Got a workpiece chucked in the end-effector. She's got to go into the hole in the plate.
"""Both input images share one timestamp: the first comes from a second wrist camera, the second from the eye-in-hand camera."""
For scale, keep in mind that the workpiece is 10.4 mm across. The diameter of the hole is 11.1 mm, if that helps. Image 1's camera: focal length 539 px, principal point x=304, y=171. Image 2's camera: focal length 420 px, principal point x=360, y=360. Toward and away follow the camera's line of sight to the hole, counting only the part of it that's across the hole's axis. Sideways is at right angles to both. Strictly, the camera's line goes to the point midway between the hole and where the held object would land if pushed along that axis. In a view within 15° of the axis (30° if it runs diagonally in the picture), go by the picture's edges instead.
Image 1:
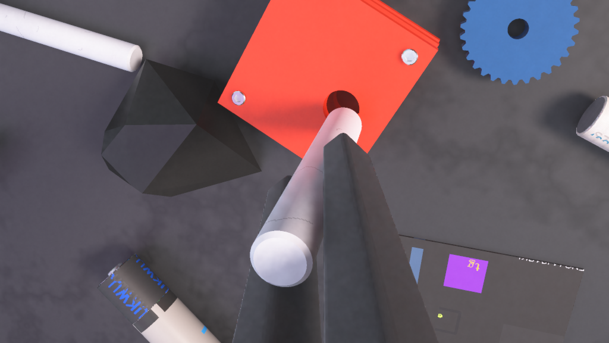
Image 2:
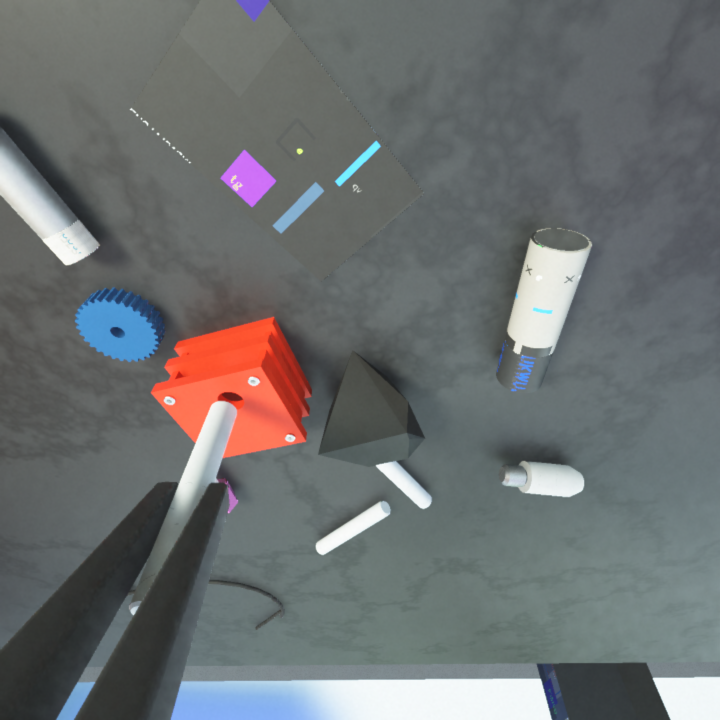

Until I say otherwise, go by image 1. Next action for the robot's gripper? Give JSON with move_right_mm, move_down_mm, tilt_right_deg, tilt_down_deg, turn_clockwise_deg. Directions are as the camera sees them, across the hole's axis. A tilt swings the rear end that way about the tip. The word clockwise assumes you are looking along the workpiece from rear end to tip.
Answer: {"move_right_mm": -2.4, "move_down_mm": -2.7, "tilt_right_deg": -3, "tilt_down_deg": -3, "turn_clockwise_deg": 0}
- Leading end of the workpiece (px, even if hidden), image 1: x=343, y=124
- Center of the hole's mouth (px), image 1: x=341, y=108
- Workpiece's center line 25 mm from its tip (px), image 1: x=330, y=154
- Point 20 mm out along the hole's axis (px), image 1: x=327, y=124
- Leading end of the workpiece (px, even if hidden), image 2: x=224, y=409
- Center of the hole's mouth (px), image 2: x=230, y=401
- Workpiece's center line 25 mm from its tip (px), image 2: x=206, y=458
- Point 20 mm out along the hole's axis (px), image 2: x=218, y=438
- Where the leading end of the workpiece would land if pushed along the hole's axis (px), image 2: x=229, y=395
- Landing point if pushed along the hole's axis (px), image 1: x=348, y=117

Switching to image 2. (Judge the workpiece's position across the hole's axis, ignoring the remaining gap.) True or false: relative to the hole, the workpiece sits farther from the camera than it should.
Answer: False

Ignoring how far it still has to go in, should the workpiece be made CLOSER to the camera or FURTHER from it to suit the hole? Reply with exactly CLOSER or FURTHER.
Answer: FURTHER
